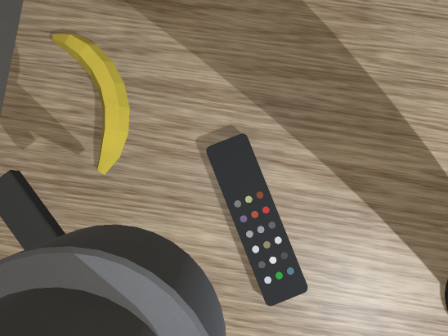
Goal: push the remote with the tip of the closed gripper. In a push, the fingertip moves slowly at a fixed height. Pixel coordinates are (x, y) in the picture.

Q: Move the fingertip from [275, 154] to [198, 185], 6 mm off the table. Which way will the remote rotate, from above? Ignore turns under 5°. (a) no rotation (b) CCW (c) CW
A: b
